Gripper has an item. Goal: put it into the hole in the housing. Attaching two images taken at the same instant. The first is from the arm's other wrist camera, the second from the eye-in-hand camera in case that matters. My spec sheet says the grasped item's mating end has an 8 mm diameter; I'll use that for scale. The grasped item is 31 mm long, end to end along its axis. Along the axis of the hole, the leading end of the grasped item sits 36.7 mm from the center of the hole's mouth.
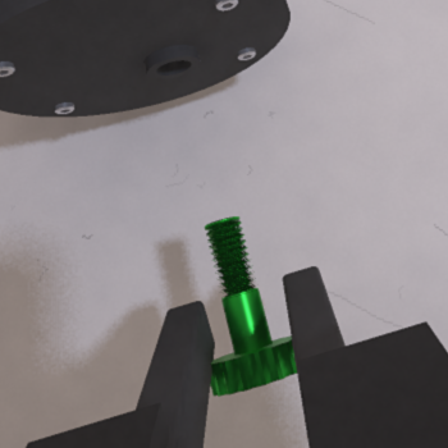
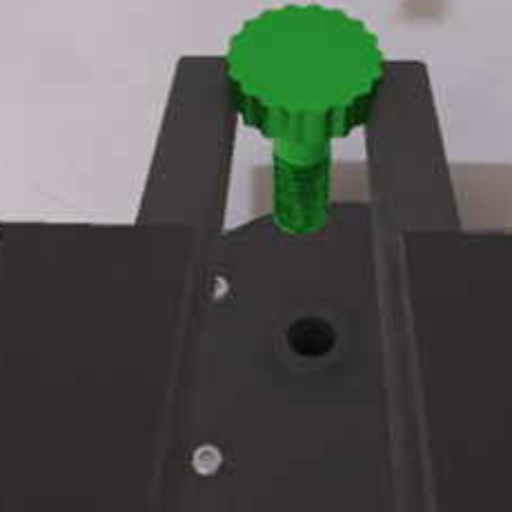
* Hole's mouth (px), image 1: [173, 68]
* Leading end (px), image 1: [221, 221]
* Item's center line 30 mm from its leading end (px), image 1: [260, 375]
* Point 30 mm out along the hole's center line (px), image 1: [204, 194]
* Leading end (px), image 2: [300, 213]
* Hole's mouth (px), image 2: [311, 335]
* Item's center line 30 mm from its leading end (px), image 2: [304, 60]
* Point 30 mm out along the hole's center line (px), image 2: [316, 226]
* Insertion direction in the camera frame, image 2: [-0.01, 0.69, 0.73]
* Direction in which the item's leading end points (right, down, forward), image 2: [-0.01, 0.69, 0.73]
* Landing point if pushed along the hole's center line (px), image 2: [296, 351]
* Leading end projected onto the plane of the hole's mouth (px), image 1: [181, 60]

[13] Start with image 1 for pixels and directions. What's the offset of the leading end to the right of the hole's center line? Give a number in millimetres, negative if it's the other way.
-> 2.1

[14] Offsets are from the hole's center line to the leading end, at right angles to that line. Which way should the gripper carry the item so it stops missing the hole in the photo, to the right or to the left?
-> It should carry it to the left.

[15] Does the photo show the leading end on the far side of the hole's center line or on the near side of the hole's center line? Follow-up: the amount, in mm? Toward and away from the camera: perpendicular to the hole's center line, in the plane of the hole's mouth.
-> Near side, 3.3 mm

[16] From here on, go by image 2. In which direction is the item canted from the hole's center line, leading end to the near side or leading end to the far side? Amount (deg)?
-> 0°

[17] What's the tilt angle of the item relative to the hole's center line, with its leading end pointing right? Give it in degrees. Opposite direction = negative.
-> 0
